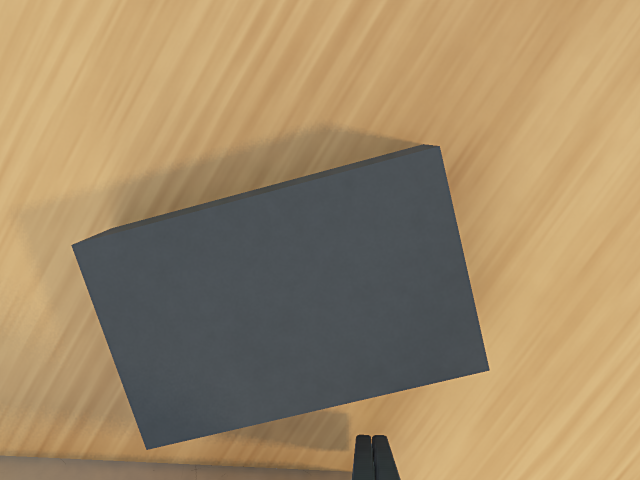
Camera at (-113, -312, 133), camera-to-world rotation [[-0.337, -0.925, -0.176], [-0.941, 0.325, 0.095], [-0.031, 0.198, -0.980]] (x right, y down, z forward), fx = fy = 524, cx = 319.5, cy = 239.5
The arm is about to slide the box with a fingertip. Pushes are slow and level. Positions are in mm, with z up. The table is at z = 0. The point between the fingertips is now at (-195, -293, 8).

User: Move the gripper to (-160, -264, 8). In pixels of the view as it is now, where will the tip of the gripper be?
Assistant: (222, 372)

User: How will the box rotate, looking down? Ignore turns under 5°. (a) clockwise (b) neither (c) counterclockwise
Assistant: a
